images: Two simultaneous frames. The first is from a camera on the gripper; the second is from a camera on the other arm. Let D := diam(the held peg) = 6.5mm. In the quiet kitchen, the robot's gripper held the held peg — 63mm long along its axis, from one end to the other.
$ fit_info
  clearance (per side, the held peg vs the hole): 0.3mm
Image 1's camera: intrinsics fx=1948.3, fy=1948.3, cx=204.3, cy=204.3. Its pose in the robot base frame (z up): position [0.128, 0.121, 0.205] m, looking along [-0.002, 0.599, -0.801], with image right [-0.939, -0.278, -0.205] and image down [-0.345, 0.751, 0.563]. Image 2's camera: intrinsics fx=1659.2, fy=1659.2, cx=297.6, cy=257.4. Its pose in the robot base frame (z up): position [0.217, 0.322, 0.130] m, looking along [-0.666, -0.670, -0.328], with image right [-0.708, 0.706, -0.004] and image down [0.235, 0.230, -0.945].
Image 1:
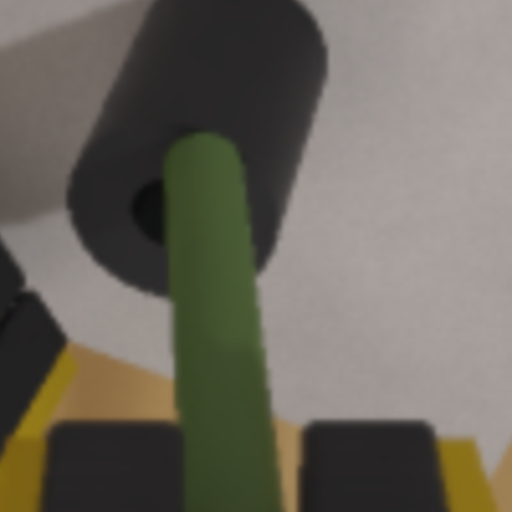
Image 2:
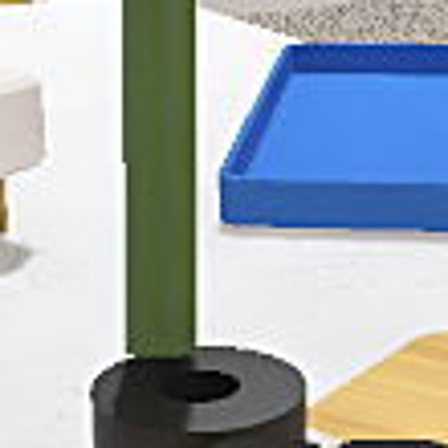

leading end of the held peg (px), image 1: [202, 168]
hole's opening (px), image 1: [171, 214]
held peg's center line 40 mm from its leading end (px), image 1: [226, 444]
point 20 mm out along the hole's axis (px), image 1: [115, 360]
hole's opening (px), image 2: [198, 386]
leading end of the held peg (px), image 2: [160, 352]
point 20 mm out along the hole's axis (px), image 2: [193, 163]
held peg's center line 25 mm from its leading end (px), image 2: [159, 70]
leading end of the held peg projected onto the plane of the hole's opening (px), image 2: [161, 362]
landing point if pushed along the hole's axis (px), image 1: [205, 161]
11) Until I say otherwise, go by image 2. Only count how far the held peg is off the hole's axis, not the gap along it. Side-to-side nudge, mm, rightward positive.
3 mm
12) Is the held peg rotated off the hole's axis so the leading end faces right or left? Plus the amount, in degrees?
left, 2 deg
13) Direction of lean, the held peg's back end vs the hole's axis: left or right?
right
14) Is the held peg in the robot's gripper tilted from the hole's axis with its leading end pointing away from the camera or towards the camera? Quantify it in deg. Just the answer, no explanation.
towards, 16 deg
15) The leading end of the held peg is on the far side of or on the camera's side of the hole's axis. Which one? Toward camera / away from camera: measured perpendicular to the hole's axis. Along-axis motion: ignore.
far side
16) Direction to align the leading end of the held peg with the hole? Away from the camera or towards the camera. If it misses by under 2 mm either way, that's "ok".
towards
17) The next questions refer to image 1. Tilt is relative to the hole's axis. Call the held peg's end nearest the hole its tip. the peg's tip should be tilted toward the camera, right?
yes
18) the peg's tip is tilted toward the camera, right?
no
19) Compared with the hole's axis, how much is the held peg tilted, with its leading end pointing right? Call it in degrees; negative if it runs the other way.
-11
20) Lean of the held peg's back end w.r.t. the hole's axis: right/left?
right
